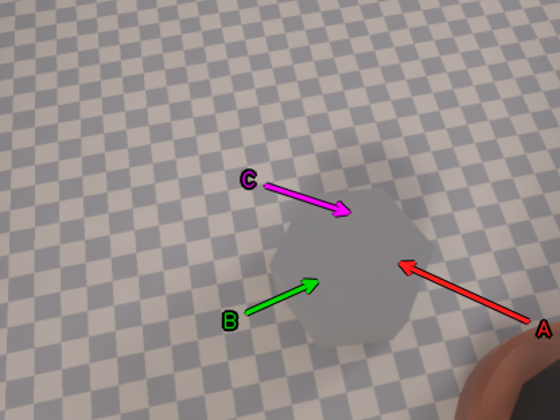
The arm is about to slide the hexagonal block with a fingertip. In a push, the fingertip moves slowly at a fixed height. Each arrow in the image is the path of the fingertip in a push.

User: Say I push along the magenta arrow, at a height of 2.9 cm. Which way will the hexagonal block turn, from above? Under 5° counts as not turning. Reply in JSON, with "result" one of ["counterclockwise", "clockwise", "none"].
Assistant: {"result": "clockwise"}
